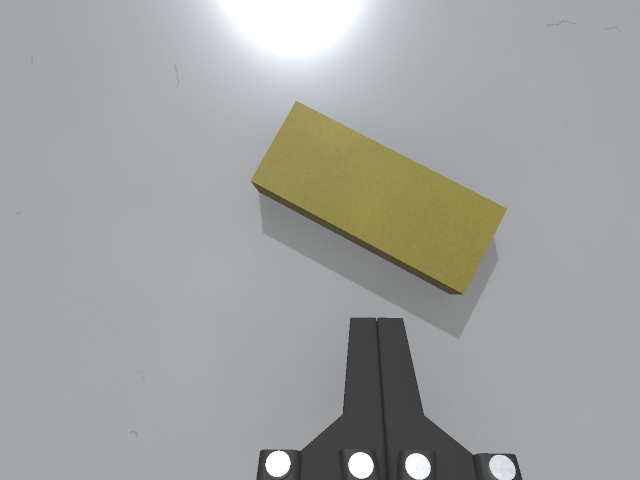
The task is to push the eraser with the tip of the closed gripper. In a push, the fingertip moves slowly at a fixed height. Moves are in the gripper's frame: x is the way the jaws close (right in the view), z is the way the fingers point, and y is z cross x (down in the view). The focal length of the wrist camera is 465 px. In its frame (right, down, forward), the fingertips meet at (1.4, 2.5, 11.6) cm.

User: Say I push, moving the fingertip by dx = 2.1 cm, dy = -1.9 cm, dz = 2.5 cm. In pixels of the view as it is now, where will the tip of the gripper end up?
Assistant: (456, 215)

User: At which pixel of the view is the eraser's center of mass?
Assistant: (375, 199)

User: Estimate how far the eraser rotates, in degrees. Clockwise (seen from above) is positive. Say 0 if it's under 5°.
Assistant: -33
